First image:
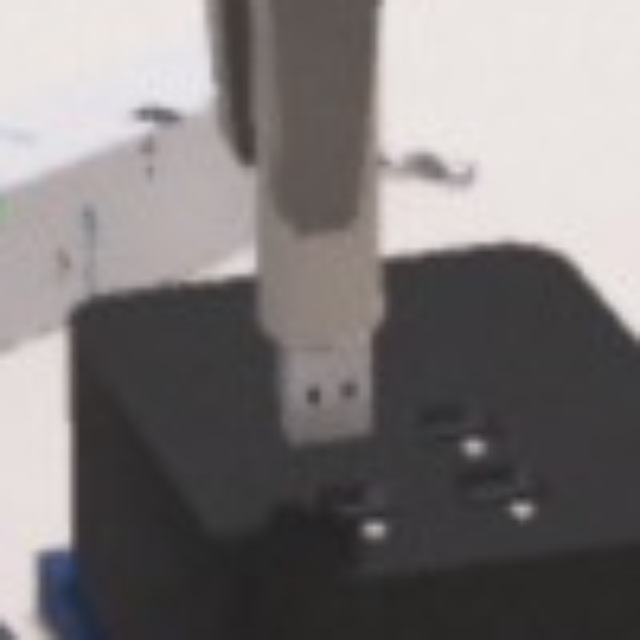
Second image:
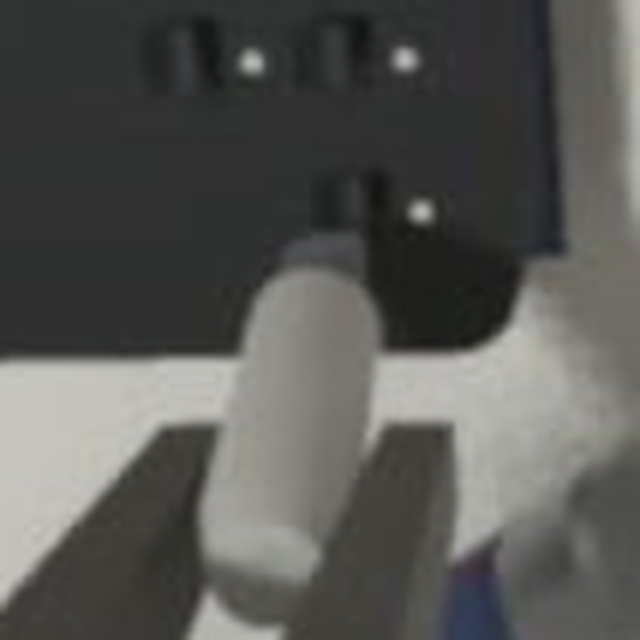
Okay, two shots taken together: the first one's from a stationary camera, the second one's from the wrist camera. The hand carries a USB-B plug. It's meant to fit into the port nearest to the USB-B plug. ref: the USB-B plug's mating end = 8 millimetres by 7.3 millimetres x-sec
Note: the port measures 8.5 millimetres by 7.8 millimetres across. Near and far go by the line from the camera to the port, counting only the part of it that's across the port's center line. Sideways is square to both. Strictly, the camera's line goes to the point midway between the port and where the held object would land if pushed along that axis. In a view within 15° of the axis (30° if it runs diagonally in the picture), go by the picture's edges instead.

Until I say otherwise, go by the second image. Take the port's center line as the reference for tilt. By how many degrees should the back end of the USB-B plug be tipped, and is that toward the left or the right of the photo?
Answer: 6°, toward the left.

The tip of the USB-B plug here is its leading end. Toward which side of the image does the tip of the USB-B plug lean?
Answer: Left

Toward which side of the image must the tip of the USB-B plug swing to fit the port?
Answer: Right

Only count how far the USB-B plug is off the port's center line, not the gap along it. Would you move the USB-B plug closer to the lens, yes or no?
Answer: Yes

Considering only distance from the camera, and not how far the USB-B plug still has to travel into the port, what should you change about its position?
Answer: Move it closer to the camera
